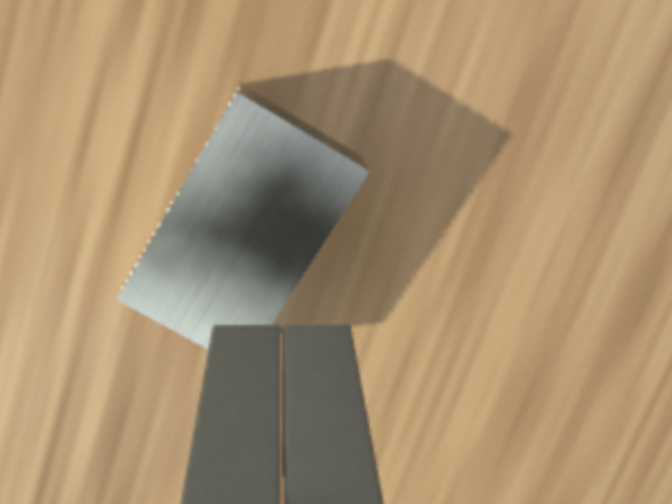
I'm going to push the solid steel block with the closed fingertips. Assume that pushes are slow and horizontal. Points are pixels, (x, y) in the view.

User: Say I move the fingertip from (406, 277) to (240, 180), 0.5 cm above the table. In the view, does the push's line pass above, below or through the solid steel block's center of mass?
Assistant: Above it

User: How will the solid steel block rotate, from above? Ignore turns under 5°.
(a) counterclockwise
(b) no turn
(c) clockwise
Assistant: a
